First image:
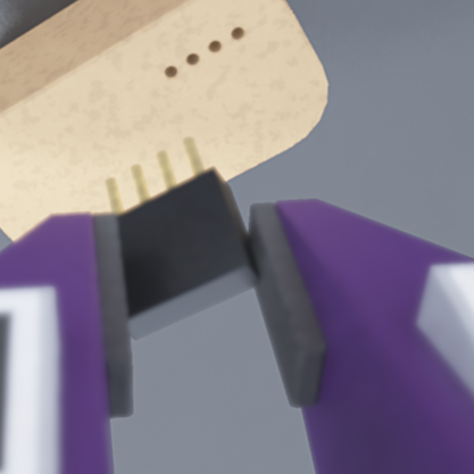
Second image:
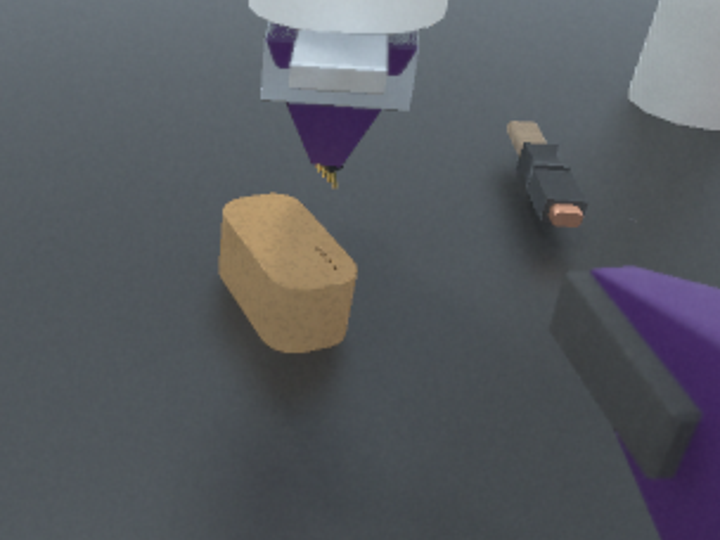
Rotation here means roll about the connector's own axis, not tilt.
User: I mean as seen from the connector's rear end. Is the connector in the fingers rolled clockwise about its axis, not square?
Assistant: No

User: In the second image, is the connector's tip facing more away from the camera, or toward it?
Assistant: Away
